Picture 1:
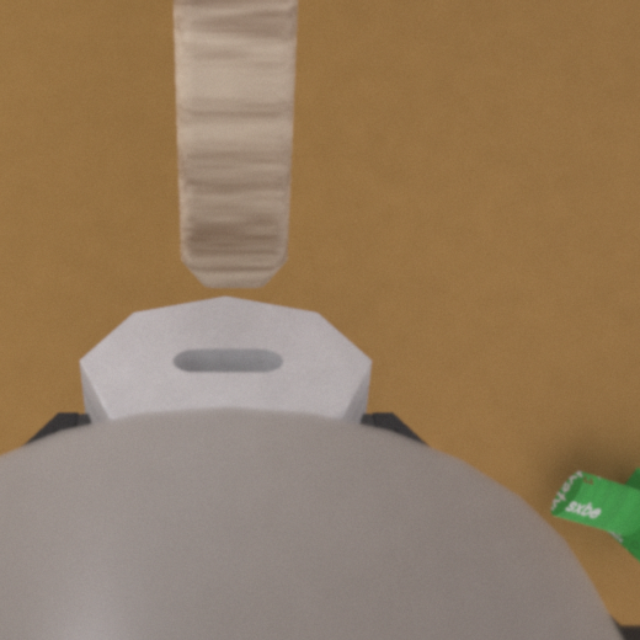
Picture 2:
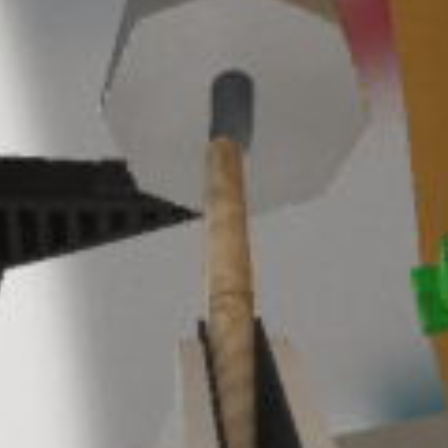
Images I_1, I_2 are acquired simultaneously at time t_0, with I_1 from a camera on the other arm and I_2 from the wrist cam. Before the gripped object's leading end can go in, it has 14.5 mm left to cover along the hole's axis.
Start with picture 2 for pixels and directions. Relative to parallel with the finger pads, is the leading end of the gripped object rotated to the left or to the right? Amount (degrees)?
Right, 3 degrees
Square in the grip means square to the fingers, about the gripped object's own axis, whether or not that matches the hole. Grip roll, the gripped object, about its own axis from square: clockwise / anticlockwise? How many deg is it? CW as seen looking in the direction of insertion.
0 degrees
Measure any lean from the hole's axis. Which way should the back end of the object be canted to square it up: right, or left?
It should be canted left.
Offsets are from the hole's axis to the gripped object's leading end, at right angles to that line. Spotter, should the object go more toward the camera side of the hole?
Yes
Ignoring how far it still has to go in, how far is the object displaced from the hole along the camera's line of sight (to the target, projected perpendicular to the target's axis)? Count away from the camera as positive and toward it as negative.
+0.8 mm
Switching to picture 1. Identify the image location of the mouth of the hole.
[228, 360]
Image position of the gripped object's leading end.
[234, 283]
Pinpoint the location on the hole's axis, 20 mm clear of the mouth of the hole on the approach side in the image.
[228, 244]
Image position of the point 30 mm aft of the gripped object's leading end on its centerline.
[235, 72]
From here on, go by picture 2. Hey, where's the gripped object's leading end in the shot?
[221, 166]
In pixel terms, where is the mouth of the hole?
[232, 116]
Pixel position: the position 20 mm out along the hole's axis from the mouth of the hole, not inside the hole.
[233, 181]
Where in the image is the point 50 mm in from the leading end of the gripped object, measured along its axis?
[230, 410]
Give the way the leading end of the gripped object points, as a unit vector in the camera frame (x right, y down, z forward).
[0.08, -0.50, 0.86]
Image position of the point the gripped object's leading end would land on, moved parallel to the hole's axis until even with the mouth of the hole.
[221, 120]
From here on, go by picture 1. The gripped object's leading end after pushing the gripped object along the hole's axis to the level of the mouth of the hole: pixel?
[233, 366]
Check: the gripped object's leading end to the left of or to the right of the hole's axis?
Right
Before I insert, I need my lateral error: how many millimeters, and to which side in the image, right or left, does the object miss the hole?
0.9 mm, right
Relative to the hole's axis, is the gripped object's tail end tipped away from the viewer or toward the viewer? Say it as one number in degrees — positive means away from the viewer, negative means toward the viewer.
2
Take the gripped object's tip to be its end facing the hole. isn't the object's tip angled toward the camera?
yes
